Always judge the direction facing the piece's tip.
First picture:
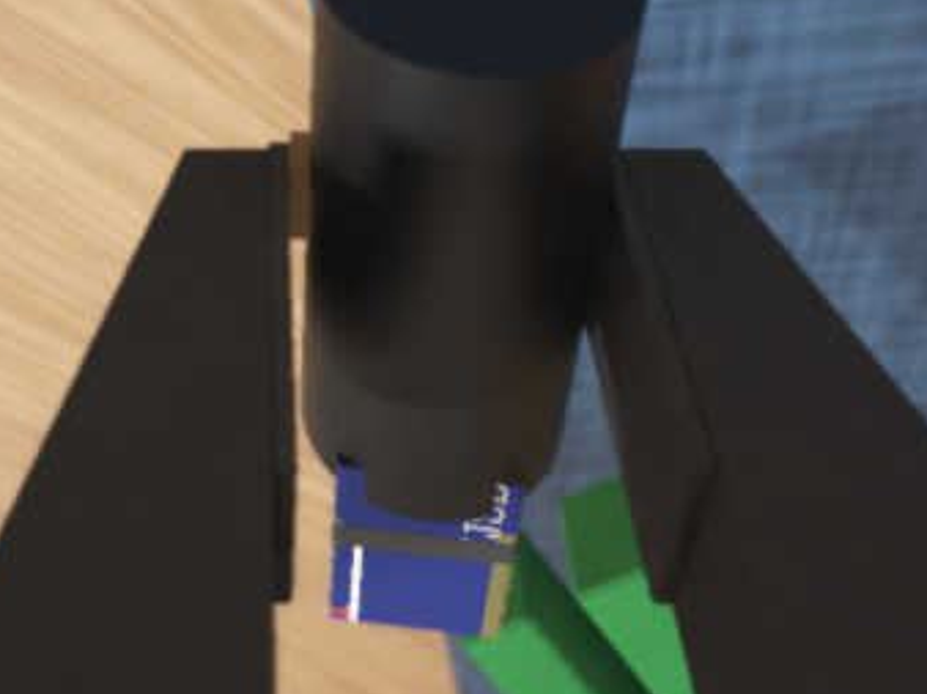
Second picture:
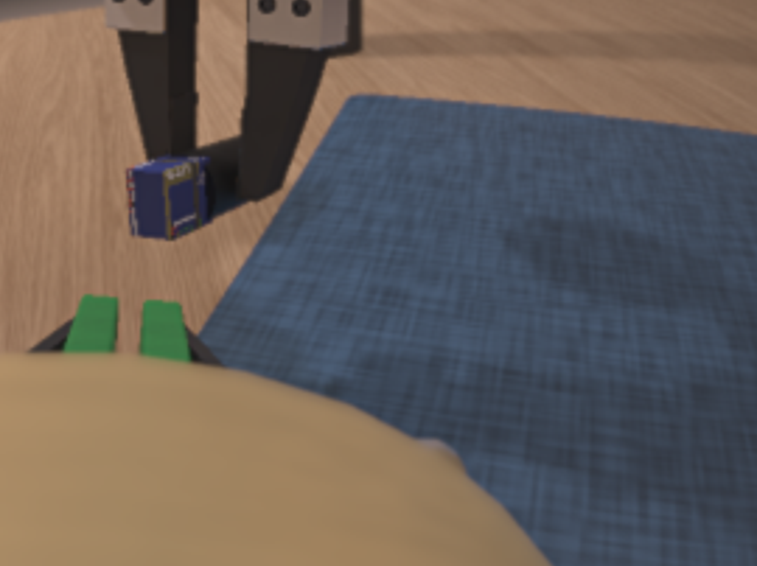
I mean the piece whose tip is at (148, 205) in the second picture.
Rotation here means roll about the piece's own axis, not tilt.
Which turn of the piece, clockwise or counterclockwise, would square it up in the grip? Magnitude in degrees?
clockwise, 7 deg
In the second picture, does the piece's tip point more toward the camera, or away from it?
toward
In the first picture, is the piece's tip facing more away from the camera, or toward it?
away
